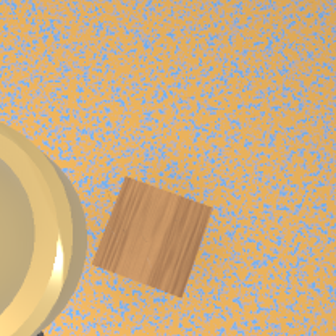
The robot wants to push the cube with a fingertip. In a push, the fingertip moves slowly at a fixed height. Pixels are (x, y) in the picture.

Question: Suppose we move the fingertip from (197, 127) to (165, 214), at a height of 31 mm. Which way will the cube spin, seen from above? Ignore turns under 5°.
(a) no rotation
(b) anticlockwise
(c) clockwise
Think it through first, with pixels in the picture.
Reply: In the picture, it goes mostly down.
The center of mass is at (153, 237).
The push's line passes through the center of mass.
Pushing down, through the center of mass, slides it with almost no turn.
Answer: a
